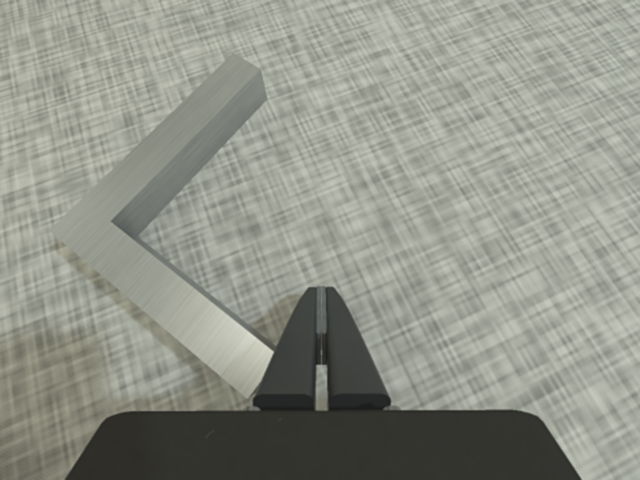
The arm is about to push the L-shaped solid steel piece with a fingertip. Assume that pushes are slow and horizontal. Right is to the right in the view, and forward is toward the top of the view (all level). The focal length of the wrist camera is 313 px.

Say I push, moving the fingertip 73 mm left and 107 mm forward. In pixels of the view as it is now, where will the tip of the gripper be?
(186, 99)

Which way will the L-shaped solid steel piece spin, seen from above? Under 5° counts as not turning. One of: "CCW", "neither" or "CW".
CCW
